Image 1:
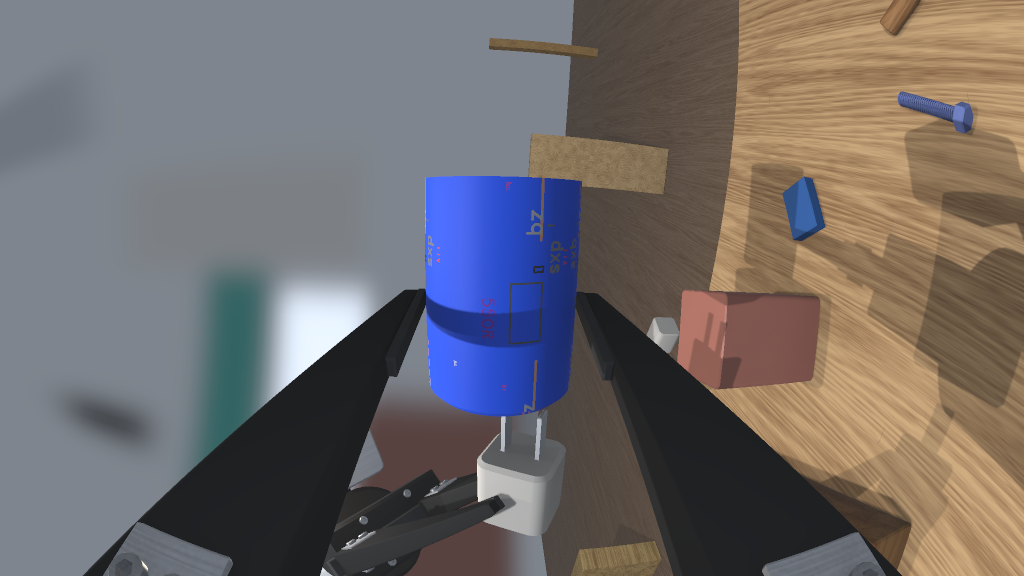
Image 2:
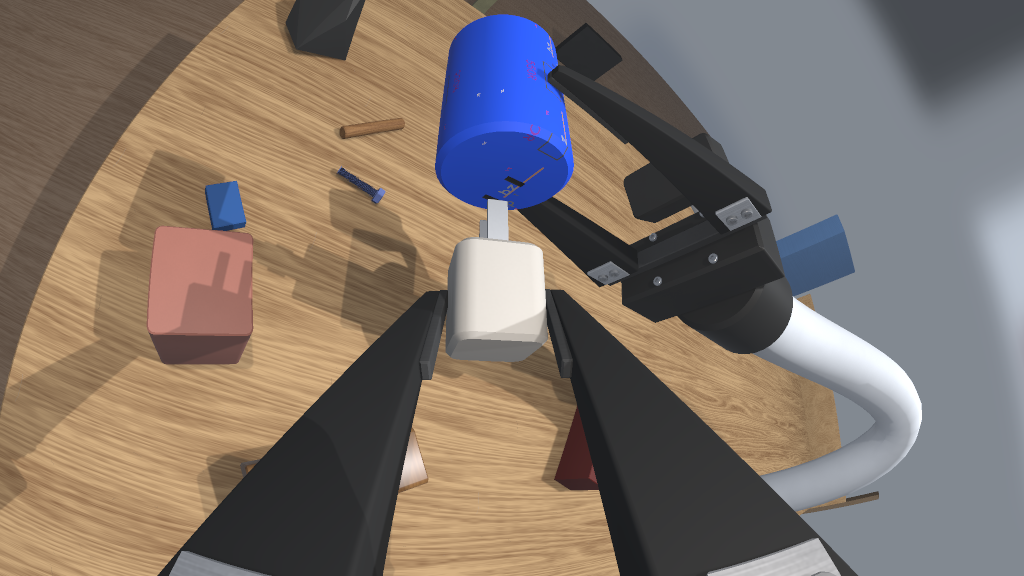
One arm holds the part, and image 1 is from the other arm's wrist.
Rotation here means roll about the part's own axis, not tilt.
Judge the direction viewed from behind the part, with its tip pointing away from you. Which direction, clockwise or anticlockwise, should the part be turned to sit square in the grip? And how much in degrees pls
13.2° anticlockwise
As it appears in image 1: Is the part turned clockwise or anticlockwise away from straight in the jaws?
anticlockwise
